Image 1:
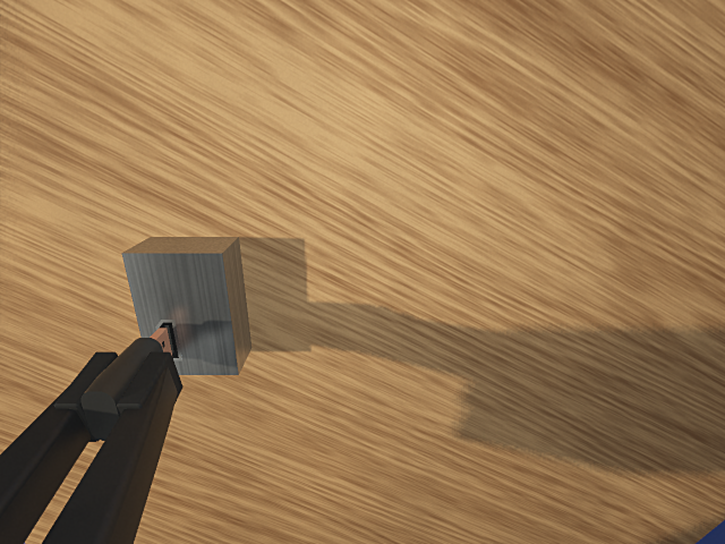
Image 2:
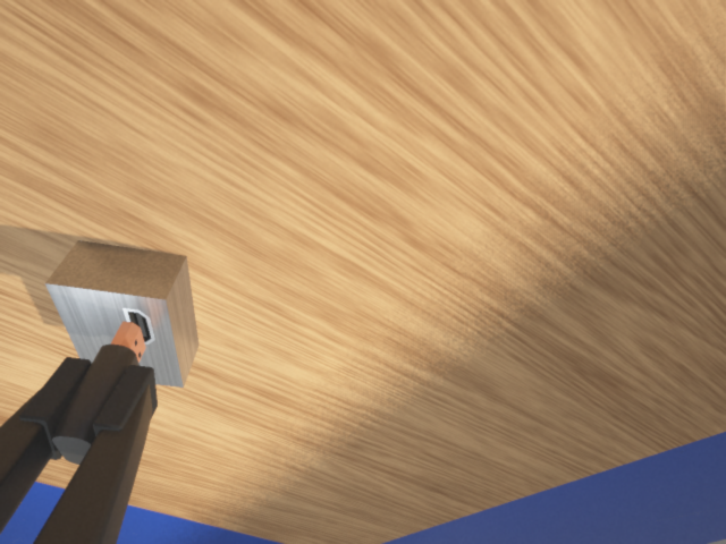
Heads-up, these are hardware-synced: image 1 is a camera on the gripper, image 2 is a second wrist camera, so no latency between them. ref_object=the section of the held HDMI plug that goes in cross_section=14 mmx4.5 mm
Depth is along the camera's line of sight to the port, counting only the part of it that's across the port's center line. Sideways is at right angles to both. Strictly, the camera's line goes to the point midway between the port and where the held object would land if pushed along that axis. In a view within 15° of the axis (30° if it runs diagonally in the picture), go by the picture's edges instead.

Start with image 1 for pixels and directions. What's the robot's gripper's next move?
It's lined up and straight, so push it straight in.
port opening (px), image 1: (168, 340)
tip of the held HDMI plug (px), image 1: (164, 345)
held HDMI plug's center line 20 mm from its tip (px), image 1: (133, 381)
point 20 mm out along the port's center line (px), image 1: (138, 374)
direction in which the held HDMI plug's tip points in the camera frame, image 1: [0.00, -0.36, 0.93]
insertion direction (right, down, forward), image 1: [0.00, -0.36, 0.93]
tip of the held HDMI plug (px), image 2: (135, 336)
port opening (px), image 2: (140, 327)
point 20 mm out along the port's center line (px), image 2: (111, 385)
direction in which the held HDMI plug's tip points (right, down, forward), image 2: [0.03, -0.69, 0.72]
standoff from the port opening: 3 mm
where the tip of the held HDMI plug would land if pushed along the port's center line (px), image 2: (140, 327)
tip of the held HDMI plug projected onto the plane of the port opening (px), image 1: (168, 340)
